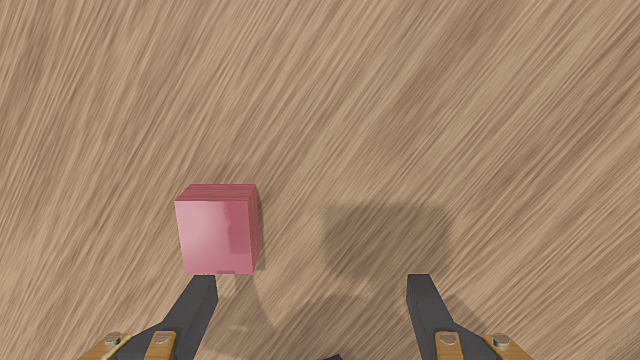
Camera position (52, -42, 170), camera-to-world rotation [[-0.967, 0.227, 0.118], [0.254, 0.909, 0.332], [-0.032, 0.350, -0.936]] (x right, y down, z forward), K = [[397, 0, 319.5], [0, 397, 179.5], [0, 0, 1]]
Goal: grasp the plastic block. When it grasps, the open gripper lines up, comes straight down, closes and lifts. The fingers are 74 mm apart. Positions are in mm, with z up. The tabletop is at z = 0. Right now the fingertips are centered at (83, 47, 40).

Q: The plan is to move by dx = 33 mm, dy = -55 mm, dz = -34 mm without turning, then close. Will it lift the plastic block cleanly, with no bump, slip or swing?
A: No.

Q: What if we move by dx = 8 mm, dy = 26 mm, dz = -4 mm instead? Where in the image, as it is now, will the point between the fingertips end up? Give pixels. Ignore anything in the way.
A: (310, 336)

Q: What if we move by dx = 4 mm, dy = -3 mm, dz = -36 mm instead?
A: (305, 238)

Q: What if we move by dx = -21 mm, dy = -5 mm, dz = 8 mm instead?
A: (362, 279)

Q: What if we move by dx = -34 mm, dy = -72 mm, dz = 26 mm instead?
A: (358, 94)

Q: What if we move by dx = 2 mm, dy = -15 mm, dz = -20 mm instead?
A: (298, 231)
